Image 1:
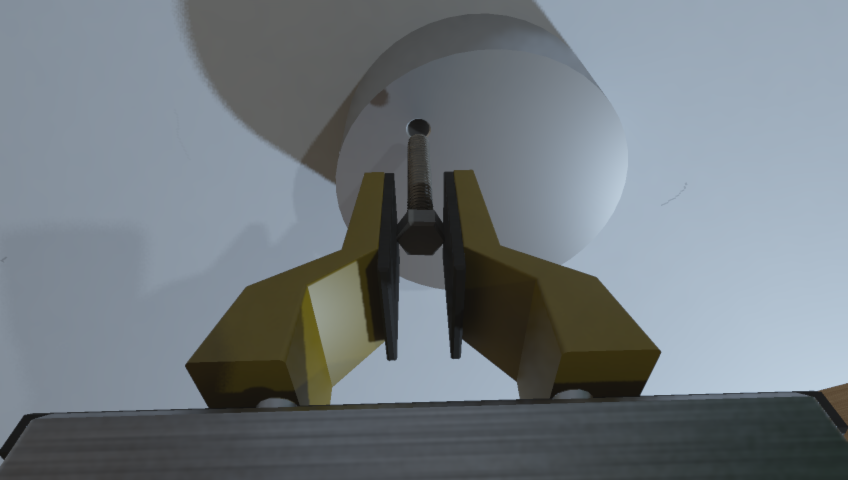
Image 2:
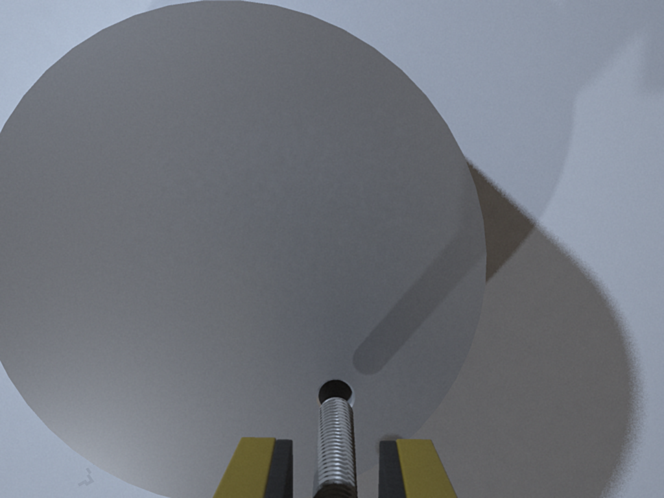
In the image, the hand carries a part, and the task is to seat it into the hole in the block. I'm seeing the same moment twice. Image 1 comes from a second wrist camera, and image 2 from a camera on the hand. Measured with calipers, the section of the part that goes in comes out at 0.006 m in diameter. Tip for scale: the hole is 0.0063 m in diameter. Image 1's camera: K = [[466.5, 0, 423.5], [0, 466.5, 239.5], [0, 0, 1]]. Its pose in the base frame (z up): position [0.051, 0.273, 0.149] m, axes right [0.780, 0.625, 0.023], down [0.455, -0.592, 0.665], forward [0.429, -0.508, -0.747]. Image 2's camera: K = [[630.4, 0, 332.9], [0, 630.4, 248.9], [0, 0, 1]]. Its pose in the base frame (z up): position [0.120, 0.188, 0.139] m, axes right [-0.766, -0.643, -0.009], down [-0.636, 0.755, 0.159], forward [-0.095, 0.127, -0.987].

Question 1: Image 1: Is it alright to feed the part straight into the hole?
Yes. It's lined up and straight, so slide it straight in.
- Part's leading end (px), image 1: (418, 142)
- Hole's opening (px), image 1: (418, 129)
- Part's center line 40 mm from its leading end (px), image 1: (421, 240)
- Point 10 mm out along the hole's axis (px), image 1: (419, 147)
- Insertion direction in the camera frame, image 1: [-0.02, -0.66, 0.75]
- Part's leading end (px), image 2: (335, 412)
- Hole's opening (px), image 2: (335, 396)
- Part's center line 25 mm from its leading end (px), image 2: (335, 491)
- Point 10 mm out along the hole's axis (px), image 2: (335, 420)
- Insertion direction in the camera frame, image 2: [0.01, -0.16, 0.99]
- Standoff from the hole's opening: 7.2 mm
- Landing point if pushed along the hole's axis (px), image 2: (336, 396)
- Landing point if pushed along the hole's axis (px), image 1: (418, 129)
